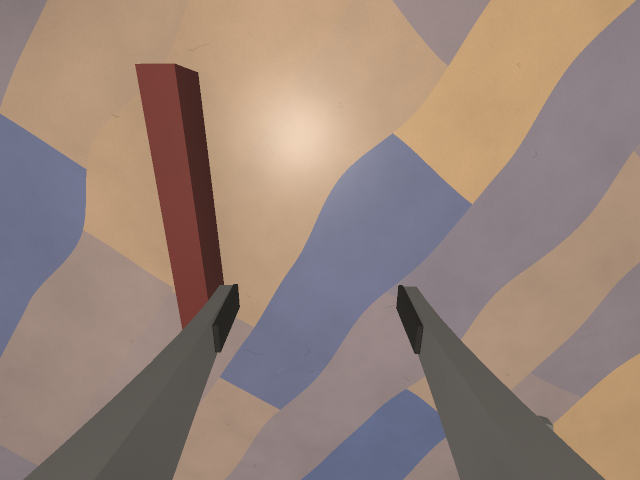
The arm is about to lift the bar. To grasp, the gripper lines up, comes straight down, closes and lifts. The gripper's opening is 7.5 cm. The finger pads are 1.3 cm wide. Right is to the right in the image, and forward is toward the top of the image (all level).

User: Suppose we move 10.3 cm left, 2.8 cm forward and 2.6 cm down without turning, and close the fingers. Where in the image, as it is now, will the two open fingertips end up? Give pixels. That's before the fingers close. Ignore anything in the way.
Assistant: (47, 222) and (191, 223)

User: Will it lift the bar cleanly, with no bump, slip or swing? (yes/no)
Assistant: no

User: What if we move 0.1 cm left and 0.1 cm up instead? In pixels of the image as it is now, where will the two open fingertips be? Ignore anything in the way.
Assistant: (236, 296) and (394, 297)

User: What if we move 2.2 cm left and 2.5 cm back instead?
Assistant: (198, 339) and (348, 340)
